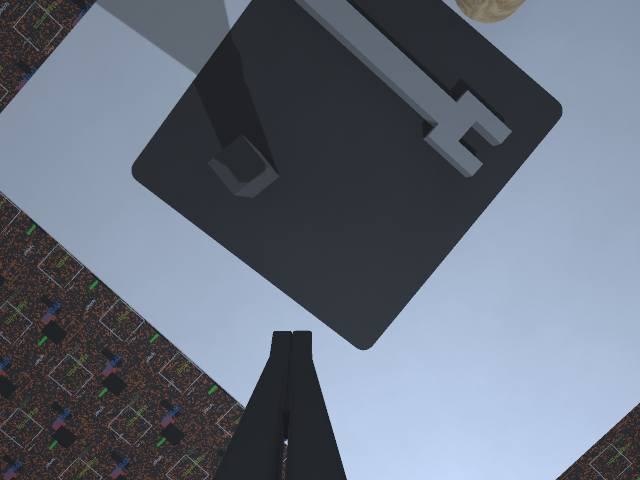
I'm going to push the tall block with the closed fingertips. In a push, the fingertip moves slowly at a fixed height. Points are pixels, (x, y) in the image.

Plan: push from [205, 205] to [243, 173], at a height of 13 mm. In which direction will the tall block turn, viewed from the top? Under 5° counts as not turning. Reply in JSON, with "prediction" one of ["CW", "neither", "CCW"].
{"prediction": "CW"}
